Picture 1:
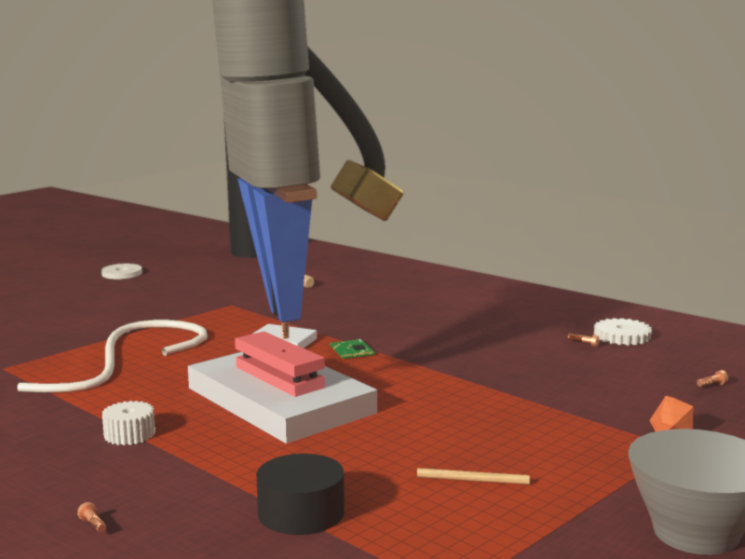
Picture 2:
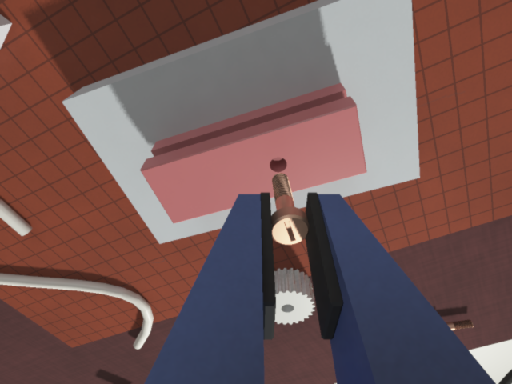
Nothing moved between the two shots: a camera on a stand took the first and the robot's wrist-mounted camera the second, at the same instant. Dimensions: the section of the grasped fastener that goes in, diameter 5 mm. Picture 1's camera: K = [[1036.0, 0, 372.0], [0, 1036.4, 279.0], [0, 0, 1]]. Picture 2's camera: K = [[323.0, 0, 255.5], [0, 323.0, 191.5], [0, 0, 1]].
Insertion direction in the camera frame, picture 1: [0.01, 0.96, 0.27]
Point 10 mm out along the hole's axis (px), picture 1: [285, 336]
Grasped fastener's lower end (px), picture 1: [285, 337]
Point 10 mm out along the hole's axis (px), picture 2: [280, 182]
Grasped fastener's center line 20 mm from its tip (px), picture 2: [288, 223]
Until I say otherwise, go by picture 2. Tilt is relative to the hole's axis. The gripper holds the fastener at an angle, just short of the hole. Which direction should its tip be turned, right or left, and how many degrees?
Right, 2 degrees
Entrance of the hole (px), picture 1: [285, 350]
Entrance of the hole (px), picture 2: [278, 164]
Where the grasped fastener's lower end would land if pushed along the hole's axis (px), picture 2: [278, 164]
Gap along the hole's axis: 8.9 mm
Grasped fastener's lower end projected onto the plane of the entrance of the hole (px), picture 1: [286, 350]
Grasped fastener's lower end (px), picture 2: [280, 179]
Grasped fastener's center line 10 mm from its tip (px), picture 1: [285, 323]
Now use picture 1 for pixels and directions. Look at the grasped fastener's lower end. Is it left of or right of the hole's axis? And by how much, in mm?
Right, 0.2 mm
